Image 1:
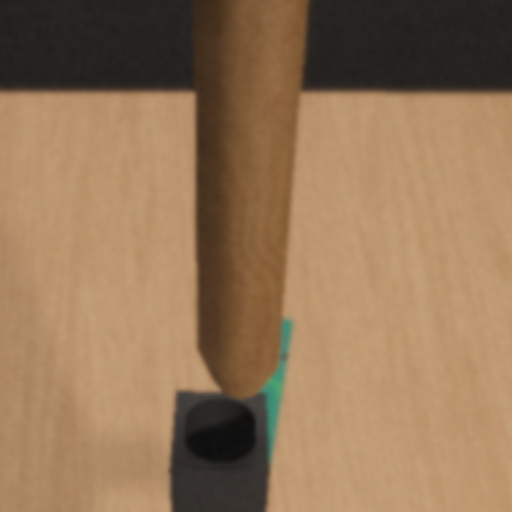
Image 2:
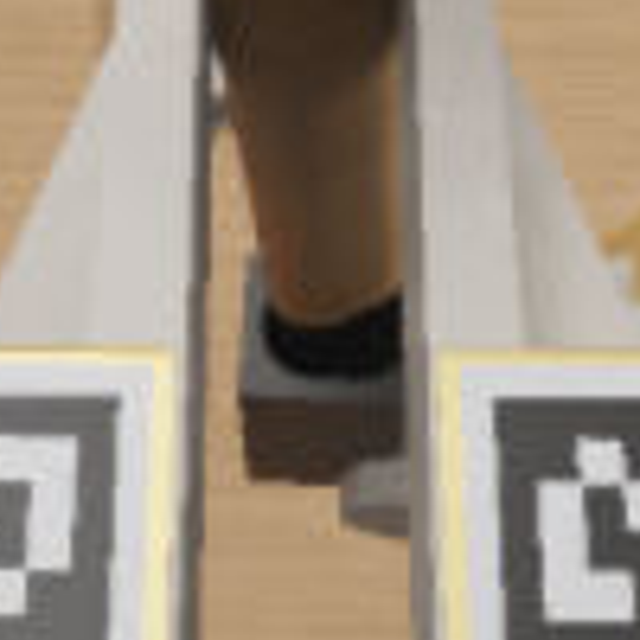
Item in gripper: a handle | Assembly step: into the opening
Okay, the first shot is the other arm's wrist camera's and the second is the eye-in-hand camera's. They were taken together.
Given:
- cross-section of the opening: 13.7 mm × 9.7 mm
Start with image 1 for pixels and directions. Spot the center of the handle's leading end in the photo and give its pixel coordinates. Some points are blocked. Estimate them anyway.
[235, 382]
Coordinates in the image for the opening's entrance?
[220, 428]
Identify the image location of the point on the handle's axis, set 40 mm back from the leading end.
[249, 3]
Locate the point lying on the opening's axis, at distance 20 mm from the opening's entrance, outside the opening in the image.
[223, 291]
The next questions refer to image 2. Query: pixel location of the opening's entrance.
[335, 327]
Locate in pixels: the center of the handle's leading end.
[337, 283]
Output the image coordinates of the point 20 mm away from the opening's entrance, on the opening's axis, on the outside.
[338, 260]
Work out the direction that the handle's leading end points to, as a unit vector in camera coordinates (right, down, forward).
[0.06, 0.50, 0.86]
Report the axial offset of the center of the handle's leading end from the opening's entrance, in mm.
7.5 mm
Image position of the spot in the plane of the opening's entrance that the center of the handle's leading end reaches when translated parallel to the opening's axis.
[336, 307]
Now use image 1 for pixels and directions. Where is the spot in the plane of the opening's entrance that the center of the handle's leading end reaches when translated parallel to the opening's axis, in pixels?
[234, 429]
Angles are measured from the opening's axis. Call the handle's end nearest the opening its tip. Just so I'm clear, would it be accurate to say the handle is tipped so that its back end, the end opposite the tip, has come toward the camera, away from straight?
No
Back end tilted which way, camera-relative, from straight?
Away from the camera.
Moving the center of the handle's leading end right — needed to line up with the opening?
No
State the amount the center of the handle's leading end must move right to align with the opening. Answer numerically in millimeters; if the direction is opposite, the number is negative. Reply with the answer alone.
-1.9
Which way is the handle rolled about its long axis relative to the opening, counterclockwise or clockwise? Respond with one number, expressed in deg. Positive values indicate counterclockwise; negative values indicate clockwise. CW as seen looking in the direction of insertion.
28
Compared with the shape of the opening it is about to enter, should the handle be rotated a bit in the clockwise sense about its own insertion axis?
Yes
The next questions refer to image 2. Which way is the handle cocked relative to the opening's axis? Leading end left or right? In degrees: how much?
Right, 3 degrees
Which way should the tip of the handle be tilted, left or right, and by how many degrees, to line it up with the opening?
Left, 3 degrees
